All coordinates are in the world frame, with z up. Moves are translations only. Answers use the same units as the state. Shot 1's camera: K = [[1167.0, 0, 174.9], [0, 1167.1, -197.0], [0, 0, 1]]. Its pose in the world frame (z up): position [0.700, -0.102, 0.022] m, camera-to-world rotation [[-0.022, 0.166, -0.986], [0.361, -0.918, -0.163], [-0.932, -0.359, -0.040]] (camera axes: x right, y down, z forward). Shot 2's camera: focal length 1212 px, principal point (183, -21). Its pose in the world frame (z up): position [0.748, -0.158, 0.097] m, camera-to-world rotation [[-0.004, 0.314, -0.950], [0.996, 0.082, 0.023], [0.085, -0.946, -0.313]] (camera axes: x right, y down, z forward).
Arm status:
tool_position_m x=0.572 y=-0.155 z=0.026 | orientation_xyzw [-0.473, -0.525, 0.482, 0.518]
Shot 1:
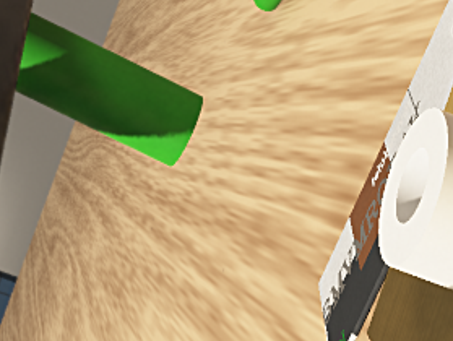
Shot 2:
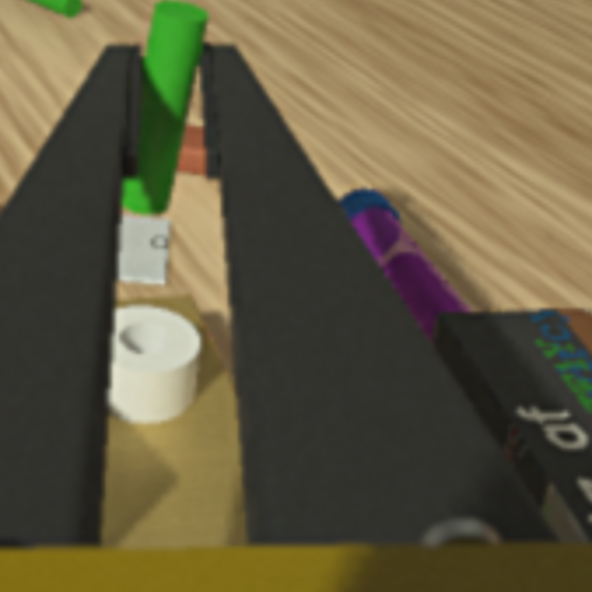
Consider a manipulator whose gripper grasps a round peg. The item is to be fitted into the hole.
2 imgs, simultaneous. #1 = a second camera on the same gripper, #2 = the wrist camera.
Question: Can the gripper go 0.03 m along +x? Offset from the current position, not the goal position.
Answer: x=0.030 y=0.000 z=0.000
